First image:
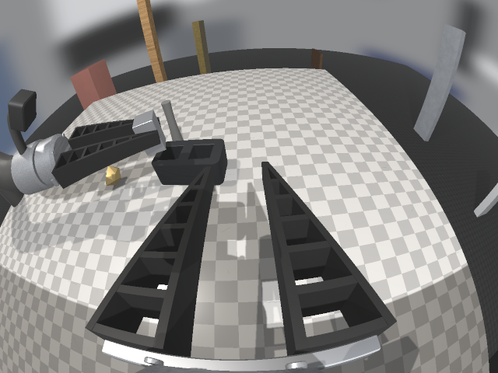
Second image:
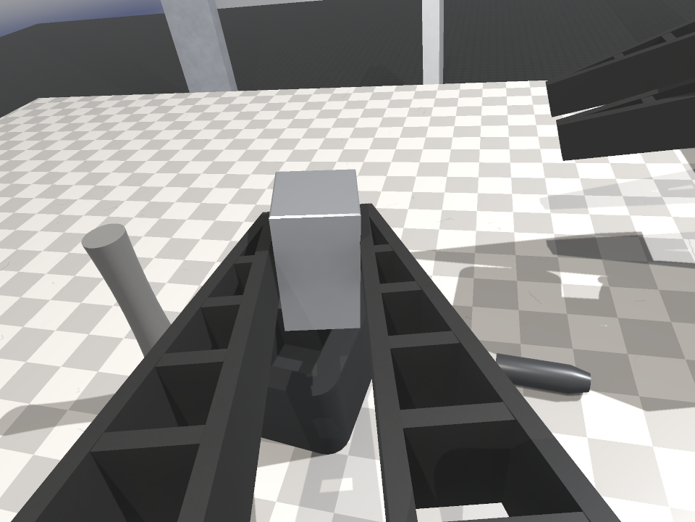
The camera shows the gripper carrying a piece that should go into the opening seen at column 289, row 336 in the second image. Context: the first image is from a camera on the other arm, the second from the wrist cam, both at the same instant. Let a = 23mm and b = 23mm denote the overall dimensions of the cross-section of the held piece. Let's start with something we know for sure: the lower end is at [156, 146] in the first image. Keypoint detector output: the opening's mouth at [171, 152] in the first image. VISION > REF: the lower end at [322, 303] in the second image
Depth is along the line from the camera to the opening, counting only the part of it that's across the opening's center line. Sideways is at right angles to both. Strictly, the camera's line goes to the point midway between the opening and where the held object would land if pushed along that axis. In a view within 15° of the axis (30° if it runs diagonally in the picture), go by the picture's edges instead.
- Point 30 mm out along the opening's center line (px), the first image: [164, 133]
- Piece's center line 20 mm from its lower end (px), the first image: [150, 134]
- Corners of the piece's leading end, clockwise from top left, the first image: [148, 143], [165, 138], [165, 149], [148, 156]
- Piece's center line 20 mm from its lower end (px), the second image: [319, 256]
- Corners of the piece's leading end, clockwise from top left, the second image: [289, 281], [354, 279], [358, 327], [286, 330]
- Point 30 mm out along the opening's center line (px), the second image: [273, 275]
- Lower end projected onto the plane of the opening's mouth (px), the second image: [332, 353]
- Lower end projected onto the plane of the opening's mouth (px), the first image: [163, 162]
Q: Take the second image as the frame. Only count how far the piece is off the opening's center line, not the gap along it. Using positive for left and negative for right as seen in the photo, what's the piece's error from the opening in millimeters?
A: -14 mm
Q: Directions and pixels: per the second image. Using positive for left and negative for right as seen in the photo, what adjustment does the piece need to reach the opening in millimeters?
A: +14 mm
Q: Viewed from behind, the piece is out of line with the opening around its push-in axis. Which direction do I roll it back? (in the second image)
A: Clockwise
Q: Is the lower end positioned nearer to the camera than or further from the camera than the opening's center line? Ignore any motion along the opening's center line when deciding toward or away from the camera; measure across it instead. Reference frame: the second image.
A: Nearer
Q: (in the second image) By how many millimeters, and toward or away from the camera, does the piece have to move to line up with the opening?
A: 13 mm away from the camera.
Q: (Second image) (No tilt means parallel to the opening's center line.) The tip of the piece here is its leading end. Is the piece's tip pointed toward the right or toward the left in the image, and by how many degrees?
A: Toward the left, 5°
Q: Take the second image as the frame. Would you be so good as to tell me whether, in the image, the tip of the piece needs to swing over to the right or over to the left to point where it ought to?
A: It needs to swing 5° over to the right.
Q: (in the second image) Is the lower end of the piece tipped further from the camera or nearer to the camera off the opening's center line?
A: Further
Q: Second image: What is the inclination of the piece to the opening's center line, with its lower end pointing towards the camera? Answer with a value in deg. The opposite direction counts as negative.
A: -3
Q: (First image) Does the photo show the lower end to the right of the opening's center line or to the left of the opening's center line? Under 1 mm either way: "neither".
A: Left
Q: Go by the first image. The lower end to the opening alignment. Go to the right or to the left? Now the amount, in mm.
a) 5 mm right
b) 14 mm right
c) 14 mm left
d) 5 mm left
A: b
